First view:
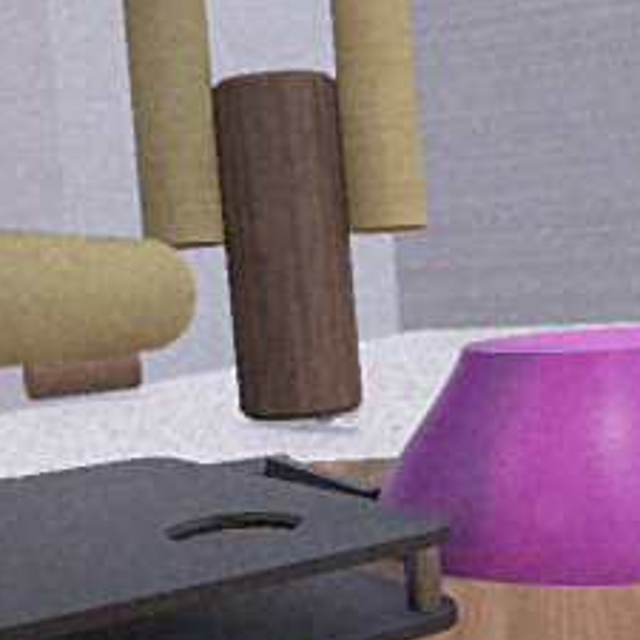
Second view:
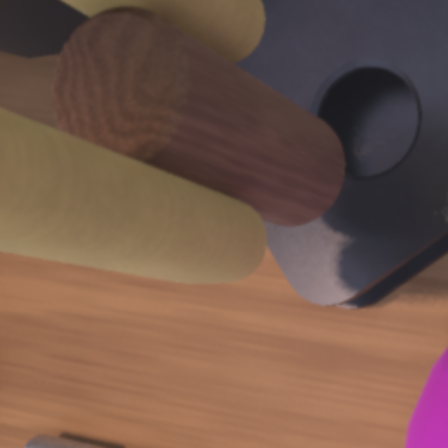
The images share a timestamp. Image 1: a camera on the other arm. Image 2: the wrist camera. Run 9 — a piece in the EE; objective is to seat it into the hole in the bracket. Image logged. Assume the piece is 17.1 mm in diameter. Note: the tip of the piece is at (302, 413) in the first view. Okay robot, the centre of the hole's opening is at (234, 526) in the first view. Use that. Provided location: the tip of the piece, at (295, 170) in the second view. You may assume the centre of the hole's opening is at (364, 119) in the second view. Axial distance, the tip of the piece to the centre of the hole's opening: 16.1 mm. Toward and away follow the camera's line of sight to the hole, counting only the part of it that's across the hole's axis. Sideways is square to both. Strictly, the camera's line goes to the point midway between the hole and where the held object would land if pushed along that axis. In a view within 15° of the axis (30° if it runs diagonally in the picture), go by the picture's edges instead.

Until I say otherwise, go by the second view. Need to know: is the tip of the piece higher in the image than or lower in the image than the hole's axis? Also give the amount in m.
0.012 m lower

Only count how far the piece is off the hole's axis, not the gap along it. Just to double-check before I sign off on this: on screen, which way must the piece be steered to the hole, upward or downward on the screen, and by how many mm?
Upward, 12 mm

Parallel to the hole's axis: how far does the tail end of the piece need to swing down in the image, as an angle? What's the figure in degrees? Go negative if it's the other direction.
+0.5

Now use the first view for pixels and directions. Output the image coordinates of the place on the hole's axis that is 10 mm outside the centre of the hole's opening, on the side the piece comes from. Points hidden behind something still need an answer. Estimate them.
(228, 457)

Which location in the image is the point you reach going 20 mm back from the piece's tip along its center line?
(289, 268)

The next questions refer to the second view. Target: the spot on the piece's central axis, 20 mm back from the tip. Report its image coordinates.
(231, 140)

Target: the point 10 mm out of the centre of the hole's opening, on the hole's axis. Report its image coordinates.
(341, 104)

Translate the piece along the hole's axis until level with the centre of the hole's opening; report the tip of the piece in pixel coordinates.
(335, 189)

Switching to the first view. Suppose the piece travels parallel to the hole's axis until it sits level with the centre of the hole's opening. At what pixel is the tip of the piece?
(311, 528)

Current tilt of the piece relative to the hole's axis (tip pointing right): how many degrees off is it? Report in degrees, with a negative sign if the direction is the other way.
+0.6

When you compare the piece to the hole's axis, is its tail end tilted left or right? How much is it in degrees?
0.6° left
